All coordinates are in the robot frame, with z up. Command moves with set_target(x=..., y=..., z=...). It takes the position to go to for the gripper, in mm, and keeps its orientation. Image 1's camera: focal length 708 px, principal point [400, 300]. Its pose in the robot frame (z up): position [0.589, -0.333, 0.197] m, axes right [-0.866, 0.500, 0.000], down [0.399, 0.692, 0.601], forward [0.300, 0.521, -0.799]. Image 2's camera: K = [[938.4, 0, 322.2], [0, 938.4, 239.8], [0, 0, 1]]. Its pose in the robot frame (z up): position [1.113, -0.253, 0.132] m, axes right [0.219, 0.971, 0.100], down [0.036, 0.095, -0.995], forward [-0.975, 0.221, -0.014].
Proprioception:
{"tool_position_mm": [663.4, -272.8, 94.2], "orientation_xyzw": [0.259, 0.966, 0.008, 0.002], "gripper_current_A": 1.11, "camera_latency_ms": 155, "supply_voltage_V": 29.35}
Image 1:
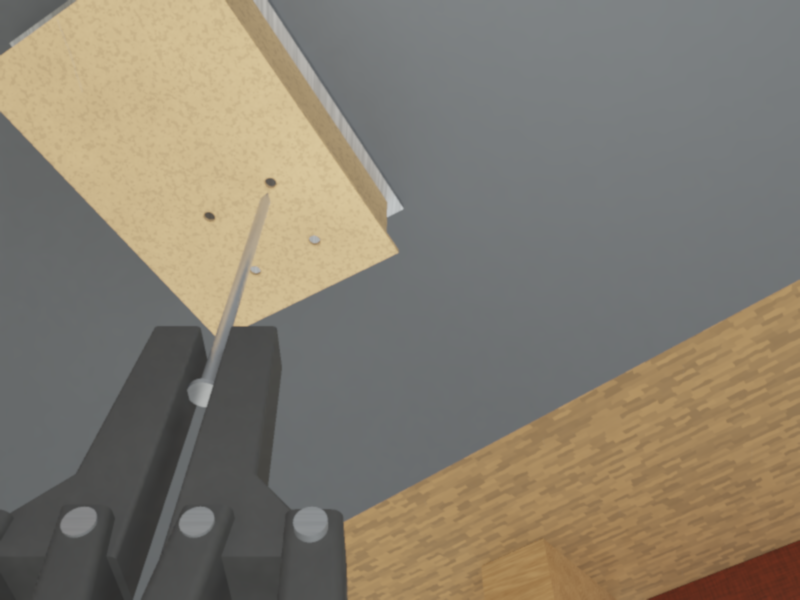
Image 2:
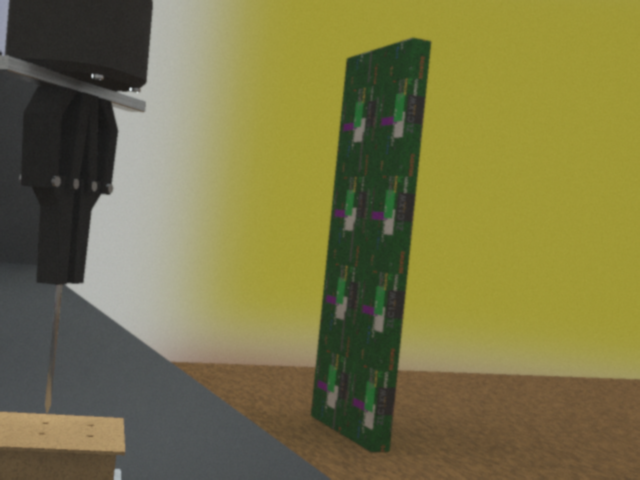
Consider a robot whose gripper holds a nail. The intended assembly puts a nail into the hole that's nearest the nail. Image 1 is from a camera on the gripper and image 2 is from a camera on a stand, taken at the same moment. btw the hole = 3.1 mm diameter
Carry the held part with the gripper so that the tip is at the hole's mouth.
set_target(x=663.1, y=-273.2, z=89.7)
